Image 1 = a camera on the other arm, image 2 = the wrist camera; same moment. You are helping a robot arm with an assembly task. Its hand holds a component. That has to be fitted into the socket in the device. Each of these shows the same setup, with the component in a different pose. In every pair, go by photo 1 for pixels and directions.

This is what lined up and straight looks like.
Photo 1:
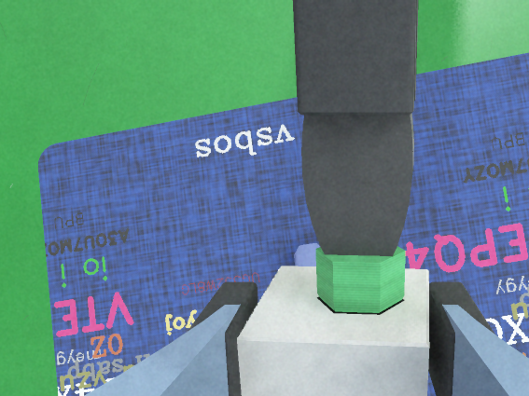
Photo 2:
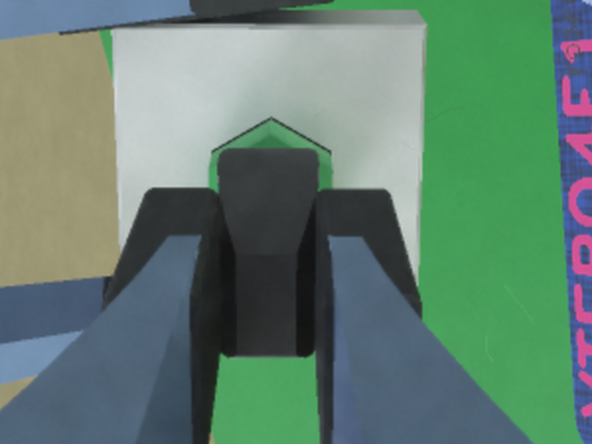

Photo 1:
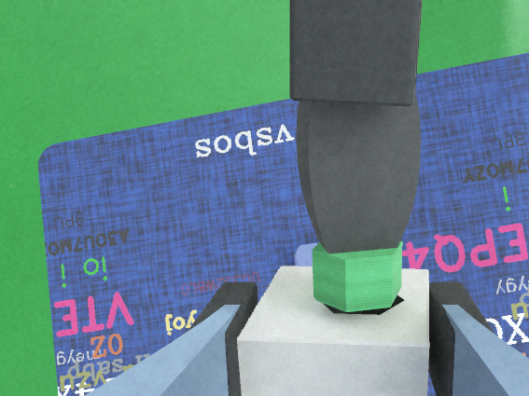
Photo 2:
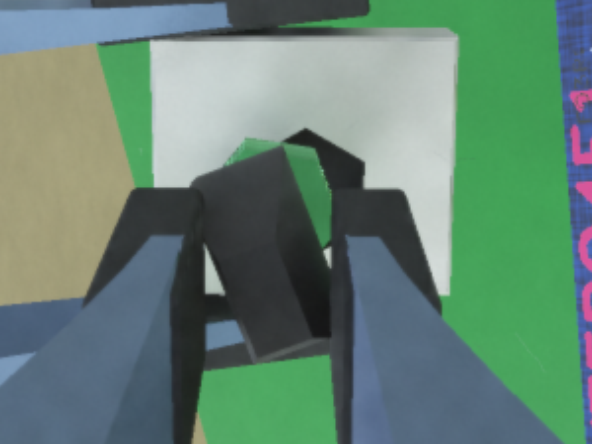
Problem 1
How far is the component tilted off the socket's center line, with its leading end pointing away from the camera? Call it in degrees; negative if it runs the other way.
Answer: 0
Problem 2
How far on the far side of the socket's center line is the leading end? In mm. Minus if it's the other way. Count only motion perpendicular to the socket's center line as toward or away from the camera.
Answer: -5
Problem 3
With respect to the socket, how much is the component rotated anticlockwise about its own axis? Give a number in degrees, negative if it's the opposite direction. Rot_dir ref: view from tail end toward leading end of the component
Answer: 21
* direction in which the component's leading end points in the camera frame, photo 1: [0.01, 0.91, 0.42]
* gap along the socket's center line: 3 mm
